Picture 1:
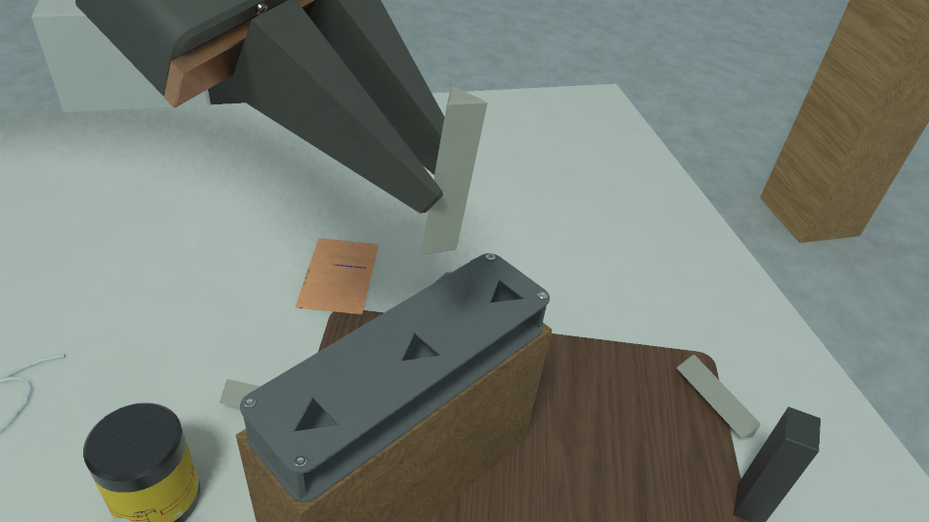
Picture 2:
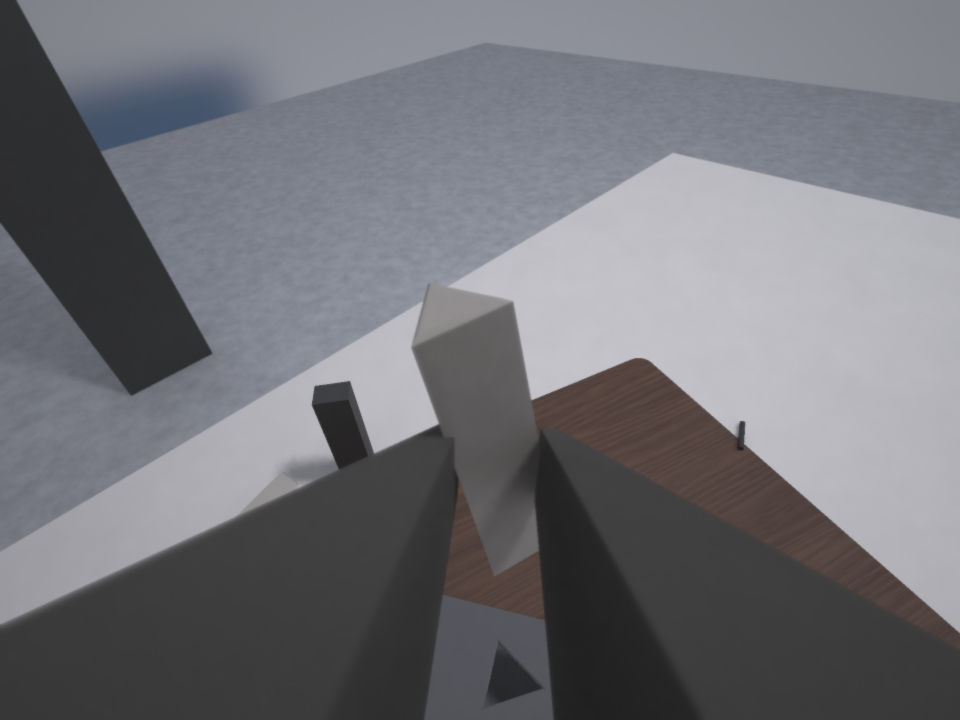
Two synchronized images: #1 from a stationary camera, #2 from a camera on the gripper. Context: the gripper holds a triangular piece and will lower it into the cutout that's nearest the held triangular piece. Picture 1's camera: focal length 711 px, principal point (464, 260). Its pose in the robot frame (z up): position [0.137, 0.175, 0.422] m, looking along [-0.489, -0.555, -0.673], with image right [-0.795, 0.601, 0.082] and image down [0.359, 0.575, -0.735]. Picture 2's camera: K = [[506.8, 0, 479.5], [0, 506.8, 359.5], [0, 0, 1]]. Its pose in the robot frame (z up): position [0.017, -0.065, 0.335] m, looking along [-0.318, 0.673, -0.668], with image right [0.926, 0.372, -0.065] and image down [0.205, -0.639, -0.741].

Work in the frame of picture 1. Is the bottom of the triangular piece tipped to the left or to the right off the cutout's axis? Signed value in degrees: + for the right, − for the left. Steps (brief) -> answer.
Bottom at (433, 247)
50 mm back along its center line: (452, 144)
If it were straight, that would be at (440, 149)
The difference has a component of 12.1 px to the right
At about 2.58 px/mm, that's 12.1 / 2.58 = 4.7 mm
Its upper end leans asin(4.7 / 50) = 5° that way, so its bottom points to the left
Answer: -5
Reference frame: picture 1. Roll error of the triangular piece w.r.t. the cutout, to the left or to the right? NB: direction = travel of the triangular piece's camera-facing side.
right
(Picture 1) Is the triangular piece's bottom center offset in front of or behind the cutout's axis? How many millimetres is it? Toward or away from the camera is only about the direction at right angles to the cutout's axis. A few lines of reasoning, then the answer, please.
Picture 1: bottom at (433, 247), cutout at (419, 348)
Picture 2: bottom at (516, 543), cutout at (507, 678)
Let g be the gap along the axis, d the offset away from picture 1's camera, and s the offset to the right in picture 1
s ≈ 3.7 mm
In picture 1 it looks 43.9 mm out along the axis: 0.65 g + 0.76 d - 0.01 s = 43.9
In picture 2 it looks 5.0 mm across the axis (right is positive): -0.89 d - 0.46 s = 5.0
Solving: g = 76.4 mm, d = -7.5 mm
Answer: 7.5 mm in front
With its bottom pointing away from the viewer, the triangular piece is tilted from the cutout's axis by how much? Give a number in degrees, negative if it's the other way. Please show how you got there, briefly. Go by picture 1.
Bottom at (433, 247)
50 mm back along its center line: (452, 144)
If it were straight, that would be at (440, 149)
The difference has a component of 6.7 px away from the viewer
At about 1.44 px/mm, that's 6.7 / 1.44 = 4.7 mm
Its upper end leans asin(4.7 / 50) = 5° that way, so its bottom points toward the viewer
Answer: -5
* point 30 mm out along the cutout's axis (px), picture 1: (421, 308)
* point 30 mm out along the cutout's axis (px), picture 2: (504, 645)
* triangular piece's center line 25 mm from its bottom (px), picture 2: (499, 481)
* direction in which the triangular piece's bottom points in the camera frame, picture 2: [0.19, 0.75, 0.63]
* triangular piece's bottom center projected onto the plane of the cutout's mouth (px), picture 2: (520, 654)
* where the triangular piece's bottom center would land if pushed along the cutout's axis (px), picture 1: (425, 360)
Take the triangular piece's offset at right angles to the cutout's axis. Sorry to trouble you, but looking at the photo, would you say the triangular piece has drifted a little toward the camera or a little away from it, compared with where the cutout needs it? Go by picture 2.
away
